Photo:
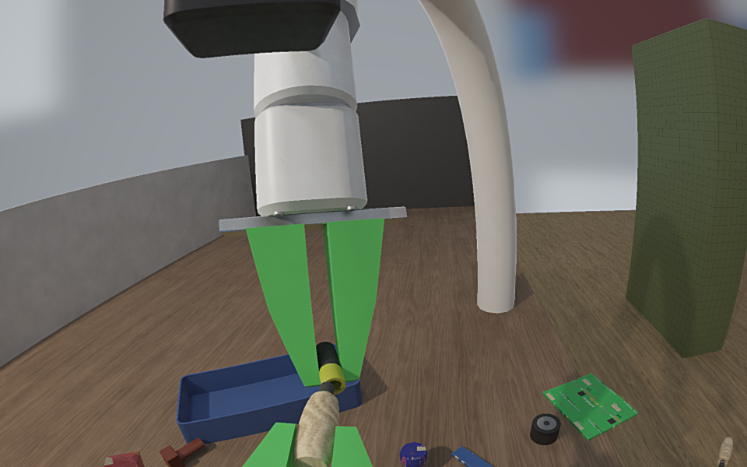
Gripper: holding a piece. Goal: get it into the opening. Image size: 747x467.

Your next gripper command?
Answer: Tilt the piece's back end 17° right, pivoting on its tip. Move the piece 3 mm right and 2 mm to the far side. Then slide it straight in.
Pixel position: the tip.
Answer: (327, 386)
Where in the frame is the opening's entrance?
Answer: (334, 386)
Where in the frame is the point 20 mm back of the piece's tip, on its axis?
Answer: (320, 418)
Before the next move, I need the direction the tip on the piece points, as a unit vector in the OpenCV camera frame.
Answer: [0.04, -0.32, 0.94]
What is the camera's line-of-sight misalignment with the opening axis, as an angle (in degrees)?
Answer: 41
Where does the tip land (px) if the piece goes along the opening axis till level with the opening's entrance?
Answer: (326, 385)
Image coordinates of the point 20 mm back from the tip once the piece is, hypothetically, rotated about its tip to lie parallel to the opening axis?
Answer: (334, 417)
